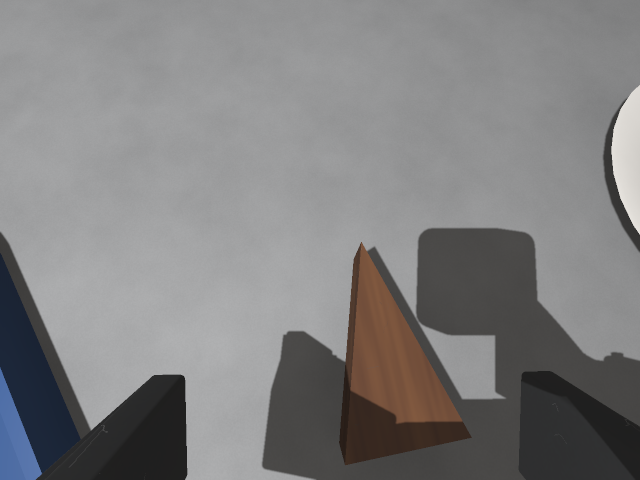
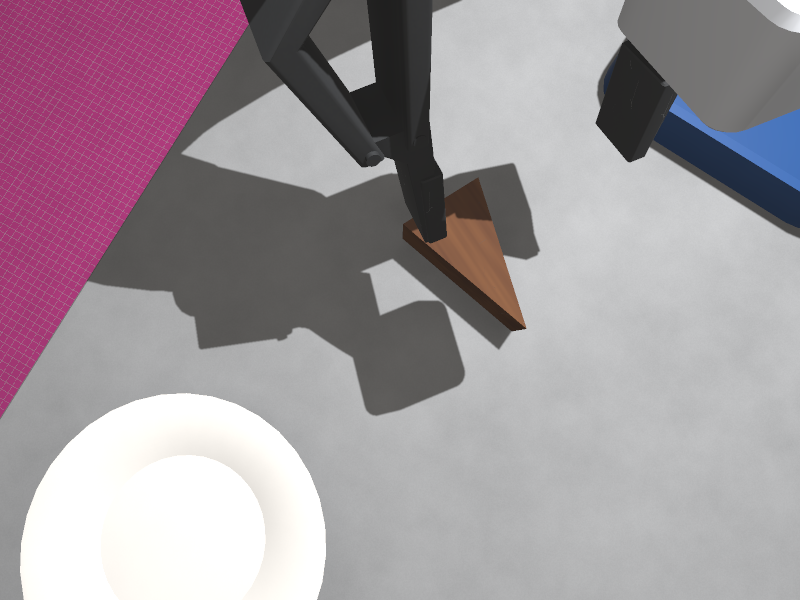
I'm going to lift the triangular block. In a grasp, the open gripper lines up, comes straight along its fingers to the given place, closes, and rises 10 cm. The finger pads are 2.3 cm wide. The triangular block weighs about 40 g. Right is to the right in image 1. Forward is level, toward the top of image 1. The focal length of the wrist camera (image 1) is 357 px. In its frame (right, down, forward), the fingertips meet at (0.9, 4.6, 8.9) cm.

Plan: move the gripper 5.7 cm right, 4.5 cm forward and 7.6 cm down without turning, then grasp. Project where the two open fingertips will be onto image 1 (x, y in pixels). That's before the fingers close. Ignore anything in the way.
(366, 290) and (533, 290)

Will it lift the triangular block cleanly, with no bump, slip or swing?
No

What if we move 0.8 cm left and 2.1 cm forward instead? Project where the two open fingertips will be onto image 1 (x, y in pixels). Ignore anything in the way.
(166, 339) and (478, 337)

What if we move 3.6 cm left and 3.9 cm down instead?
(122, 403) and (358, 400)
